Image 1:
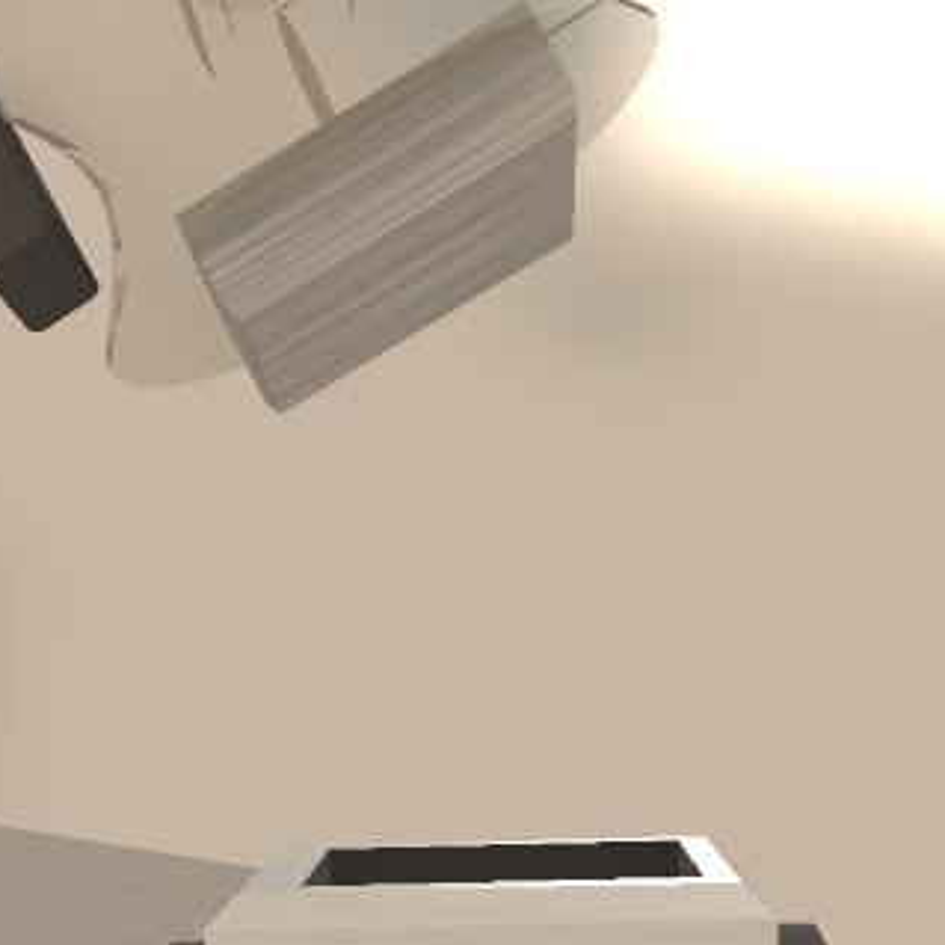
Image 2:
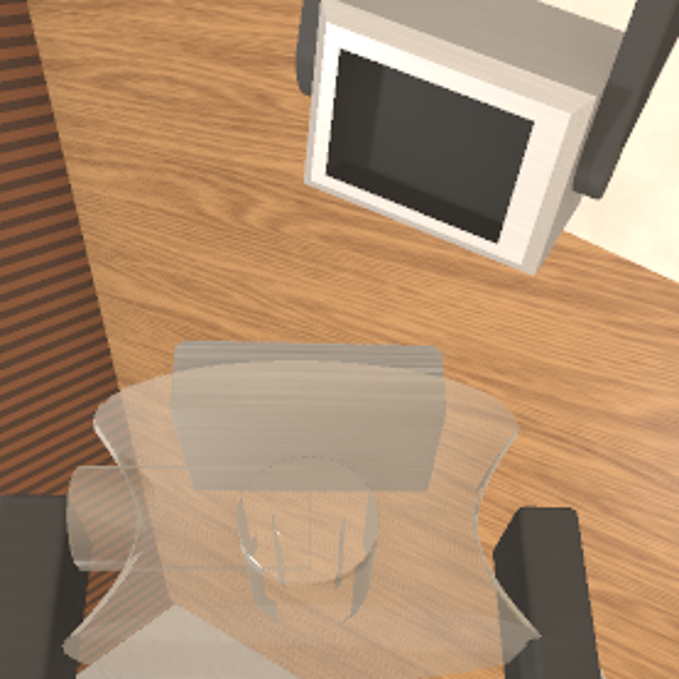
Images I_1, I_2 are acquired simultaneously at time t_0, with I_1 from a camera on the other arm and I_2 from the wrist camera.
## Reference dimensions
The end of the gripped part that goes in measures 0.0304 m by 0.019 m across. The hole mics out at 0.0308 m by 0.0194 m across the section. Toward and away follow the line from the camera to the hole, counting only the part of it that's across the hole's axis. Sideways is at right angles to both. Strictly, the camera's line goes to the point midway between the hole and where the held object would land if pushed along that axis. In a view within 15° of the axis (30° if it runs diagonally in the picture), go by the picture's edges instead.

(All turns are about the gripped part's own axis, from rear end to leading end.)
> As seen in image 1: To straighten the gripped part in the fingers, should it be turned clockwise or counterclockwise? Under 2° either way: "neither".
counterclockwise

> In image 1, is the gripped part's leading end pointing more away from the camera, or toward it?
toward
